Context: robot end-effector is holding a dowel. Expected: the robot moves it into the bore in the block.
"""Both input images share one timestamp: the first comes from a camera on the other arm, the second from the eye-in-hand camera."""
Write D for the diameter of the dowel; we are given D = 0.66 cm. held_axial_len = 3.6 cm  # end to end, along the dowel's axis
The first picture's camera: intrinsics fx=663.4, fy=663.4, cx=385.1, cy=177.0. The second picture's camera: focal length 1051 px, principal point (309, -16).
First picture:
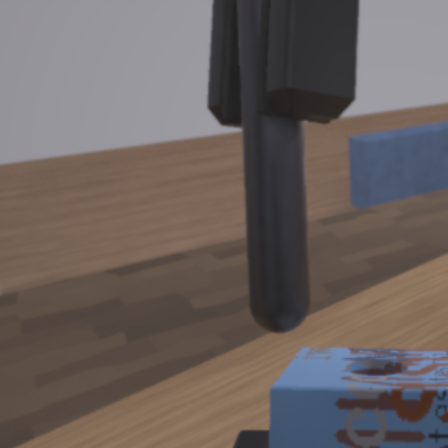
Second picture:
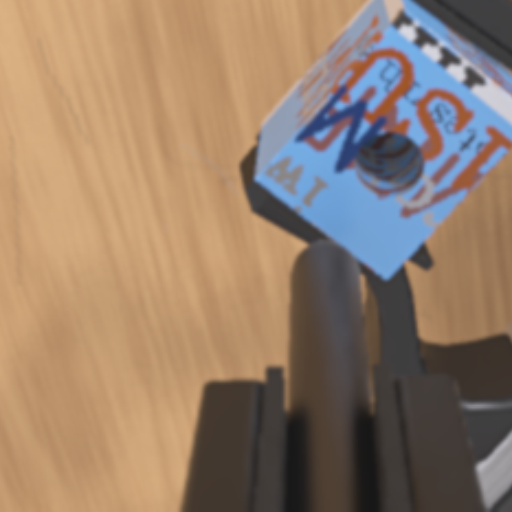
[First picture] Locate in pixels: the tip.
(281, 332)

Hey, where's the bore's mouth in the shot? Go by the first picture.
(376, 367)

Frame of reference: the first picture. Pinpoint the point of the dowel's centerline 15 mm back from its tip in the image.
(275, 193)

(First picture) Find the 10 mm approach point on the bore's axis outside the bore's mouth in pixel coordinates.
(376, 274)

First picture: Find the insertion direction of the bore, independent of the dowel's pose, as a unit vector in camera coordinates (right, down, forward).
[-0.01, 1.00, -0.03]

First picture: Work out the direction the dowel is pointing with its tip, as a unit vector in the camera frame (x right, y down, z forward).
[0.04, 1.00, 0.00]

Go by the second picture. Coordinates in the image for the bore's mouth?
(389, 164)

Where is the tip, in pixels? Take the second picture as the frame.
(324, 258)

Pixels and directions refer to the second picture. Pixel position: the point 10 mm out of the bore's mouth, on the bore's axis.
(398, 209)

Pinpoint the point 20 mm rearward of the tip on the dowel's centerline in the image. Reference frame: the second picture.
(329, 394)

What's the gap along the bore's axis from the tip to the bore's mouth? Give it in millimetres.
3.7 mm

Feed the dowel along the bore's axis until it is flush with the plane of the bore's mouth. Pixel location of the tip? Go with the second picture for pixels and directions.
(324, 240)

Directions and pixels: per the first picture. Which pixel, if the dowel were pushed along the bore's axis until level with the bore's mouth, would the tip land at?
(280, 366)

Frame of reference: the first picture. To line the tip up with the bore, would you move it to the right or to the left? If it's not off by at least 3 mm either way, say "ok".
right

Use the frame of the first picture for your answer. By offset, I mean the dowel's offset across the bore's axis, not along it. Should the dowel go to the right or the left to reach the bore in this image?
The right

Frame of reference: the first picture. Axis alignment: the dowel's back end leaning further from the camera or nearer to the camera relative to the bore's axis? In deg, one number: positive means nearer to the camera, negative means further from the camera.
2

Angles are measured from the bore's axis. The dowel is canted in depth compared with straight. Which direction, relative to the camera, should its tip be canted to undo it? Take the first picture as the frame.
Toward the camera

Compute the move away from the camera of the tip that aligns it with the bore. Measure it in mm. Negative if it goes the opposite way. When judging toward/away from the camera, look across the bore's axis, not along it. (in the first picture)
-1.1

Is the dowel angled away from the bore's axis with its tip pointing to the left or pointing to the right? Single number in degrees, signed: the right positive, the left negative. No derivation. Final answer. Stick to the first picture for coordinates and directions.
3

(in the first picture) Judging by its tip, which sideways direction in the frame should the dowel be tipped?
Left
